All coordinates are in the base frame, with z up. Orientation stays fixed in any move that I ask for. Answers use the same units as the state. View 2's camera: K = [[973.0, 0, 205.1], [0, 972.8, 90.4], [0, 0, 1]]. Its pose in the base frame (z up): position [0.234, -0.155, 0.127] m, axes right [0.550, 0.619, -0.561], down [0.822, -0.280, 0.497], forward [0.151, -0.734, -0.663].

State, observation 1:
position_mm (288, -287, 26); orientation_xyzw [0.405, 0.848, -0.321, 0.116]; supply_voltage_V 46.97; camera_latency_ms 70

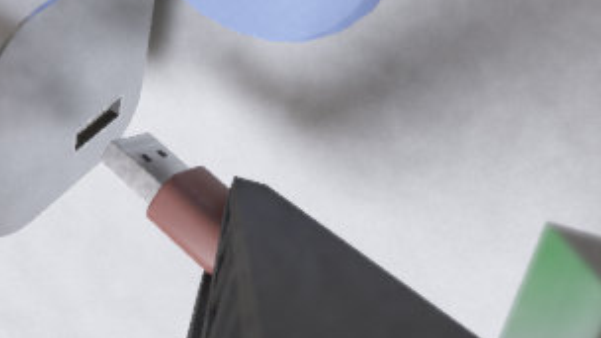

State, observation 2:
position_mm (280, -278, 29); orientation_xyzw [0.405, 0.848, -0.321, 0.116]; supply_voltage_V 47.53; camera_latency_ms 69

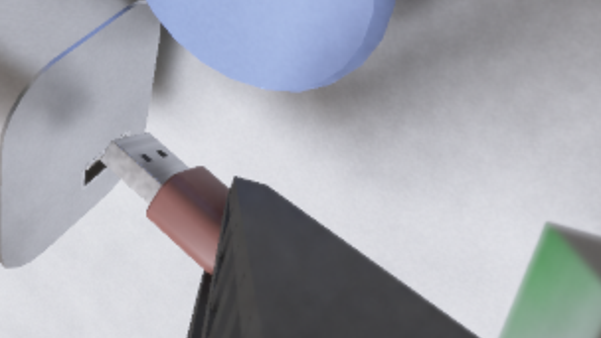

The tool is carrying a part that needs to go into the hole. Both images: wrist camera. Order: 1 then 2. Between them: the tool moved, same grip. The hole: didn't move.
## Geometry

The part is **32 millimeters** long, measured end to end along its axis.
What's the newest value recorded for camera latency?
69 ms
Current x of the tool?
280 mm
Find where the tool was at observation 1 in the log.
(288, -287, 26)
